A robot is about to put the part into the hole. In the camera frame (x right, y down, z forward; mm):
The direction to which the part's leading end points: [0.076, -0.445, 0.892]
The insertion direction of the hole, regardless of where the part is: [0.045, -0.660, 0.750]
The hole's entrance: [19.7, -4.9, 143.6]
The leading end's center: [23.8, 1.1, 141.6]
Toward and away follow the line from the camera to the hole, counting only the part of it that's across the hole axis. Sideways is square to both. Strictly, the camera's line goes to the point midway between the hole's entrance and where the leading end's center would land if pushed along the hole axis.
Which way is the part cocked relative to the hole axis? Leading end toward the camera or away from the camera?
away
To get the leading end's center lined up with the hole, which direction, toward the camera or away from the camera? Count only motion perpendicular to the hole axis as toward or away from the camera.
toward
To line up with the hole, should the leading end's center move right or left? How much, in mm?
left, 3.7 mm
